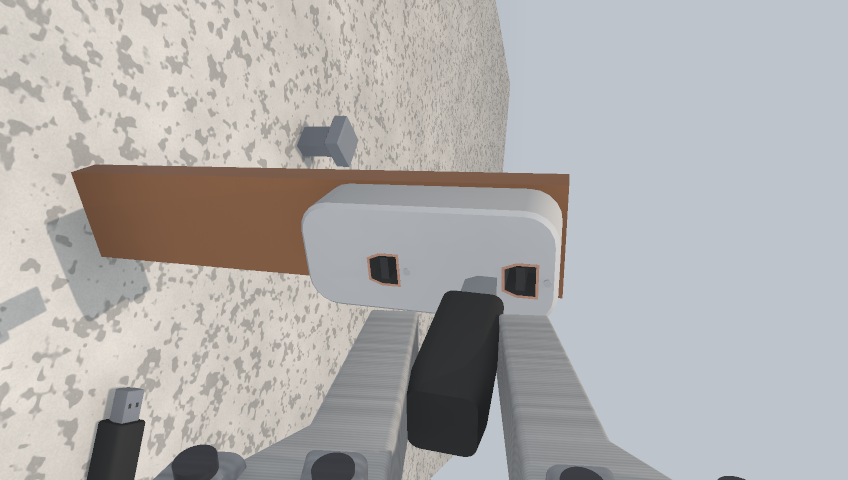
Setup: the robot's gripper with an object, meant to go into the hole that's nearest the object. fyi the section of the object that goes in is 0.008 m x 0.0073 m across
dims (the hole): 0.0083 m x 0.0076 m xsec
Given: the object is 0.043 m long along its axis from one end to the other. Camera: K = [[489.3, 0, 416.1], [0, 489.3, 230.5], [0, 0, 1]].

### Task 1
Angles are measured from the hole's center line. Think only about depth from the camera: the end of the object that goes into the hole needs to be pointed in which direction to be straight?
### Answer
Toward the camera
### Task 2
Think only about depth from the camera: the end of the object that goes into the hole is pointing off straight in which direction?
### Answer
Away from the camera
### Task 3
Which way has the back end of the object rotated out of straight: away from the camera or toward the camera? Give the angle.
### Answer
Toward the camera, 2.8°
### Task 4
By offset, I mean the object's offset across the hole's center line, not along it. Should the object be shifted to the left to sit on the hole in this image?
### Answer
No
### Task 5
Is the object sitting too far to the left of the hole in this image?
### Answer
Yes
